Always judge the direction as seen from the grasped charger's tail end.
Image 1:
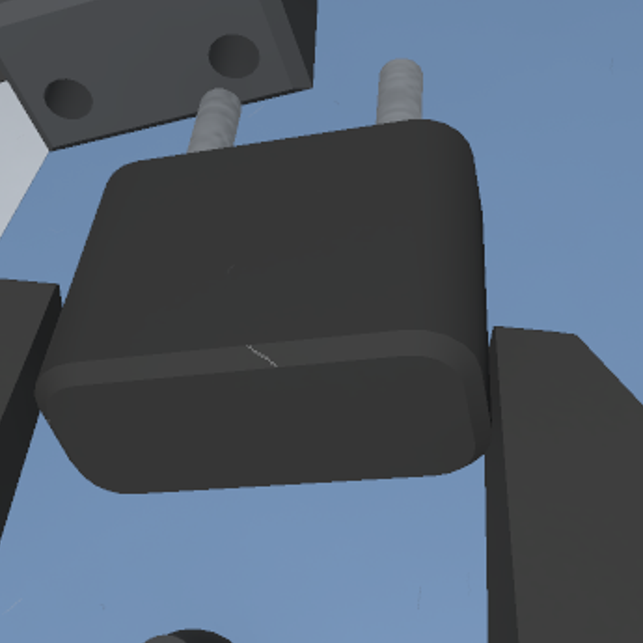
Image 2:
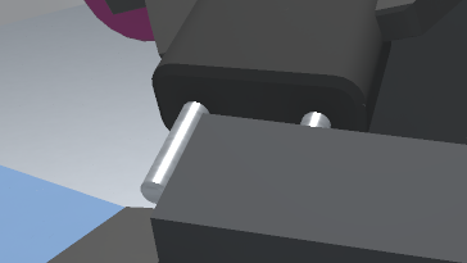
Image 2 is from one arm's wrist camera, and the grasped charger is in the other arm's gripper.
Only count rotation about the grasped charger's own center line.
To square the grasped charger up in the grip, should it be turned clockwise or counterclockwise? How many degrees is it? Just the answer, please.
Clockwise, 15.9 deg
